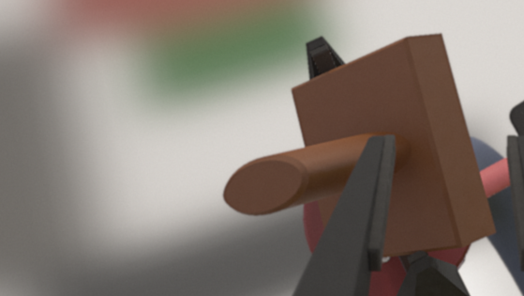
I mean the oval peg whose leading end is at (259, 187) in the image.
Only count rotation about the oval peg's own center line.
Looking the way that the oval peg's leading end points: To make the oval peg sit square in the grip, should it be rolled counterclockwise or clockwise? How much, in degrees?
clockwise, 17°
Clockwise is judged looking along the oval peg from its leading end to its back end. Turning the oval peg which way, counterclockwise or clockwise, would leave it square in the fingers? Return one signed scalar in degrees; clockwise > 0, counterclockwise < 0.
-17
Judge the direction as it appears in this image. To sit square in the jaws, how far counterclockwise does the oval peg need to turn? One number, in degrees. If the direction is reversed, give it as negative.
17
